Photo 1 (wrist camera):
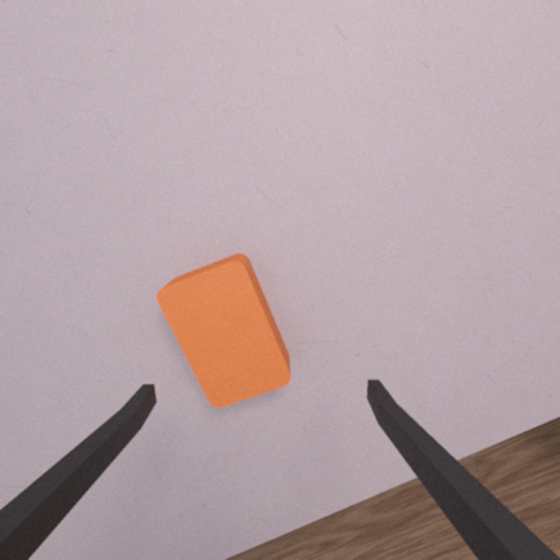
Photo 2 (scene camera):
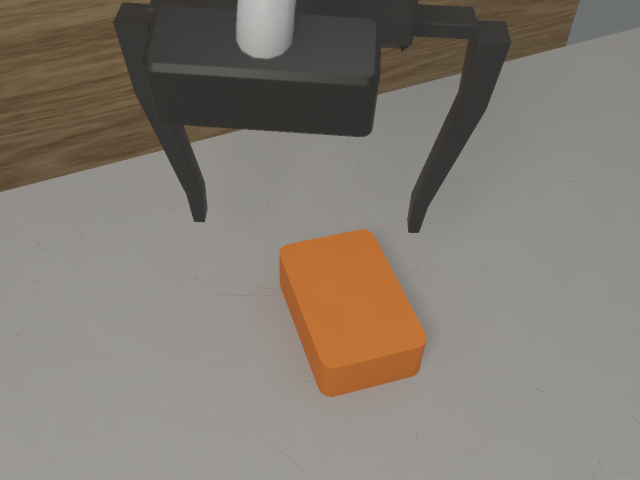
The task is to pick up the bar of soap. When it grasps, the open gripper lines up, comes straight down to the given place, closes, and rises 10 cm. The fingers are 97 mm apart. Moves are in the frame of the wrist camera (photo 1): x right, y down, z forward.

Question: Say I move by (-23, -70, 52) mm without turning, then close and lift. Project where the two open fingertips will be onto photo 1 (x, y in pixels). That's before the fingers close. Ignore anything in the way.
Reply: (152, 251) and (307, 248)

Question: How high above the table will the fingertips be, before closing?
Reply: 5 mm

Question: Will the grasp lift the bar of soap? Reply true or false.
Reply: false
